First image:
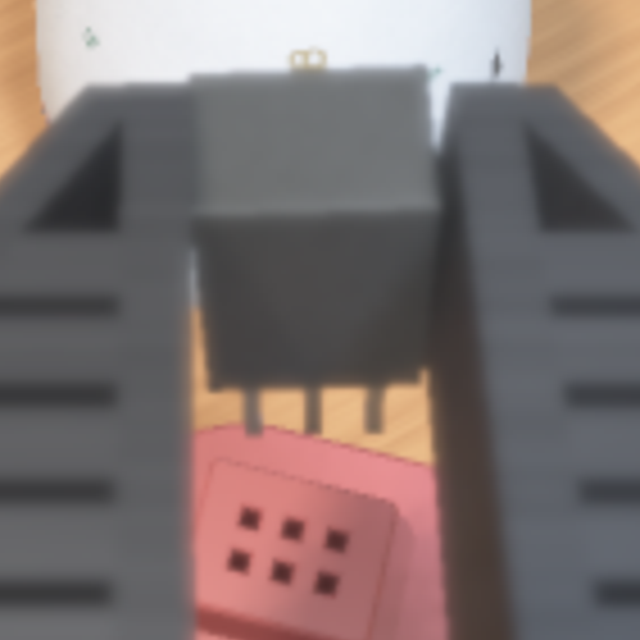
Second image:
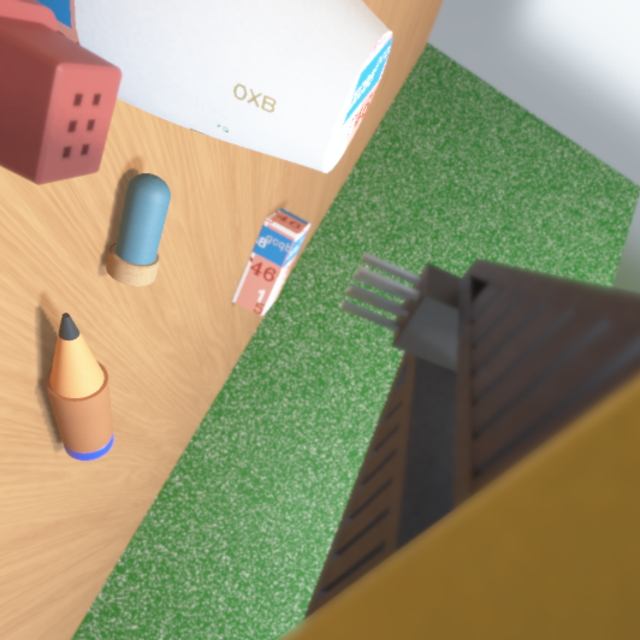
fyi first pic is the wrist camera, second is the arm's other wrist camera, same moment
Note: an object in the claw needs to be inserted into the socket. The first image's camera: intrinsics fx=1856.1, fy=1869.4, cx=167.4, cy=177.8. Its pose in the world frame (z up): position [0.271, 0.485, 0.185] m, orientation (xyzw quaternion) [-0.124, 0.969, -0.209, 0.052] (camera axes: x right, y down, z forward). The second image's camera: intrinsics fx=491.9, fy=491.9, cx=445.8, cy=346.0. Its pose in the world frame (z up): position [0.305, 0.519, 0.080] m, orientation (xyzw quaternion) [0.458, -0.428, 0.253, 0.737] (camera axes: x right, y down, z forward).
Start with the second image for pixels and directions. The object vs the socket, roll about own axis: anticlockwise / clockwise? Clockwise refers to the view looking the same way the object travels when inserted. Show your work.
Across its tip, its midline runs from (343, 299) to (362, 261)
Matched to the socket, that would run from (342, 303) to (362, 257)
So it's rolled about 15° anticlockwise
So: anticlockwise

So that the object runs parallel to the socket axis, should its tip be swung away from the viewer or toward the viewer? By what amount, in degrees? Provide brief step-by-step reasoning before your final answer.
Tip at (352, 281)
10 mm back along its center line: (413, 306)
If it were straight, that would be at (411, 313)
The difference has a component of 0.8 px away from the viewer
At about 0.8 px/mm, that's 0.8 / 0.8 = 1.0 mm
Its rear end leans asin(1.0 / 10) = 6° that way, so its tip points toward the viewer
So: away, 6°

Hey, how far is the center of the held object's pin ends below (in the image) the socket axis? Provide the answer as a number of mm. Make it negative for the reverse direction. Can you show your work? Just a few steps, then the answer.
Tip at (352, 281), socket at (83, 126)
Gap along the axis ≈ 39.1 mm
Pushed straight in, it lands at (80, 134)
Its miss has a component of 8.2 px toward the bottom of the picture
Scale that way ≈ 7.72 px/mm
Offset = 8.2 / 7.72 = 1.1 mm
So: +1.1
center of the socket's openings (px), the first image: (288, 550)
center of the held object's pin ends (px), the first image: (312, 399)
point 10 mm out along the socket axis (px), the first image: (289, 518)
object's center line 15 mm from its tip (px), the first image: (311, 273)
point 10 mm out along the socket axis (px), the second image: (159, 168)
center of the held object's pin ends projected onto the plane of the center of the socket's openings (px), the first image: (301, 555)

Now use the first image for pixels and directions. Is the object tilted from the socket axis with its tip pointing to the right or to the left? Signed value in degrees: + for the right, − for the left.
+1

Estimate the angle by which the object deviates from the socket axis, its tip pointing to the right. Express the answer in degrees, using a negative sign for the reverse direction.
+1
